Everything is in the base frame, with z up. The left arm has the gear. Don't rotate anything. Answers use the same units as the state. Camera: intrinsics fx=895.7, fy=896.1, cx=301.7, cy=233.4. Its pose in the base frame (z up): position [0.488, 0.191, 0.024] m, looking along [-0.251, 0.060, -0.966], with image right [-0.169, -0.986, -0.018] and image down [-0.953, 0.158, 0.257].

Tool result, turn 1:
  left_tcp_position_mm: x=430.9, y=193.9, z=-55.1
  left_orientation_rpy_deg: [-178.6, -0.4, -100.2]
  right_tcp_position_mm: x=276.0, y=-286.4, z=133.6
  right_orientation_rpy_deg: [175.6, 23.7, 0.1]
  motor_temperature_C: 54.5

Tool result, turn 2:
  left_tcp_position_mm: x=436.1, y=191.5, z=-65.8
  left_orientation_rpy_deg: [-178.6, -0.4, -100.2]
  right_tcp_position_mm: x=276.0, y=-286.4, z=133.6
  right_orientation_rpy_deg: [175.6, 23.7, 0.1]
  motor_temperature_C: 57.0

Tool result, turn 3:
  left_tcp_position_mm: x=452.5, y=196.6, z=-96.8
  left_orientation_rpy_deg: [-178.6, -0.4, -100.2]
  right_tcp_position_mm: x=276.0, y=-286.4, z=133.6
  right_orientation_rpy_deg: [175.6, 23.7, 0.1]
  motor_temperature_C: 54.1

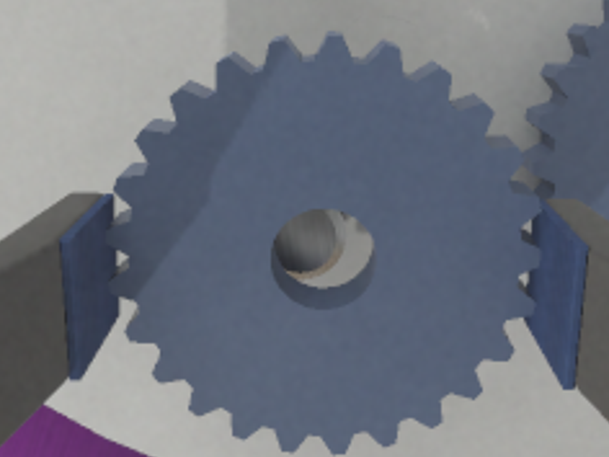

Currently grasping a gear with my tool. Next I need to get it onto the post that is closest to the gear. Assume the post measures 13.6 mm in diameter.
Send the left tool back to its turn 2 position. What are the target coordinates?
x=436.1, y=191.5, z=-65.8
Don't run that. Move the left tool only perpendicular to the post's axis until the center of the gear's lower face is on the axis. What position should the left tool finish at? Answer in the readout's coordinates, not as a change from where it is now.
x=452.6, y=200.0, z=-96.8
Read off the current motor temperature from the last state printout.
54.1 C
